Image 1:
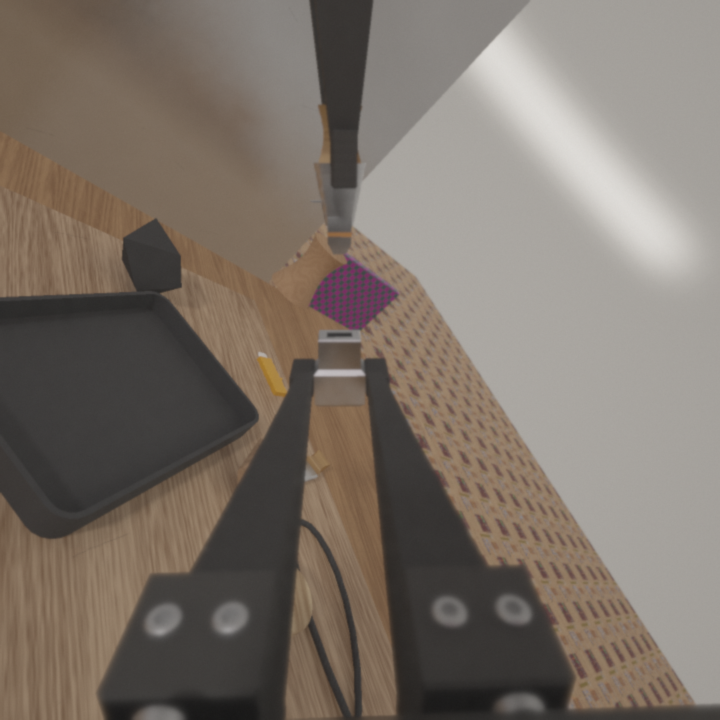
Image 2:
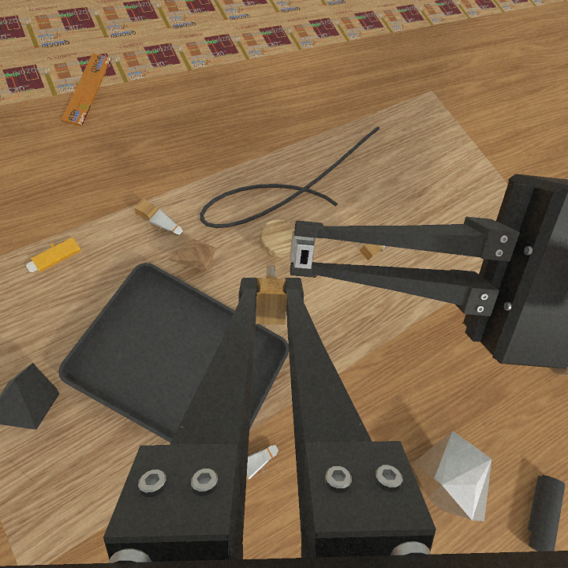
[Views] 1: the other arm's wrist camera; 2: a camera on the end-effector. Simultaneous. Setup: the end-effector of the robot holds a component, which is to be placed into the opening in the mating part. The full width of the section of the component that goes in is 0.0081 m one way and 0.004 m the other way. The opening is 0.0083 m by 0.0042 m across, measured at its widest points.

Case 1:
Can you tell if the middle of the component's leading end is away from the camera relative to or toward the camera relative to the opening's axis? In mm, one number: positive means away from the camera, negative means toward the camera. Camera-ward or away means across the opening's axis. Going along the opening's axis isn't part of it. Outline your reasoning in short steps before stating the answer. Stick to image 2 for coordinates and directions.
Image 2: tip at (270, 268), opening at (304, 257)
Image 1: tip at (339, 253), opening at (339, 334)
Let g be the gap along the axis, d the offset away from image 2's camera, and s the offset to the right in image 2
s ≈ -18.5 mm
In image 2 it looks 1.4 mm out along the axis: 0.34 g + 0.93 d + 0.12 s = 1.4
In image 1 it looks 28.0 mm out along the axis: 0.93 g - 0.08 d - 0.35 s = 28.0
Solving: g = 22.8 mm, d = -4.4 mm
Answer: -4.4
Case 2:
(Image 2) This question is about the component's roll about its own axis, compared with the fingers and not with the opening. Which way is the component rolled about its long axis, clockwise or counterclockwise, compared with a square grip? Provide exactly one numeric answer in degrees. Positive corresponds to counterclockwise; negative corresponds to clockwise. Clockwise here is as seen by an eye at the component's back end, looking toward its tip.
-3
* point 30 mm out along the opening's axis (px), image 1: (339, 242)
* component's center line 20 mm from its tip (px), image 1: (339, 192)
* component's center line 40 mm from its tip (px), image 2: (271, 303)
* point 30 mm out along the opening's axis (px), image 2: (309, 277)
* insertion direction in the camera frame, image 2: [-0.03, -0.39, 0.92]
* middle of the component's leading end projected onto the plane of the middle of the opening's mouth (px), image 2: (270, 254)
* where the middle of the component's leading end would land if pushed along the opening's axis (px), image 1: (339, 316)
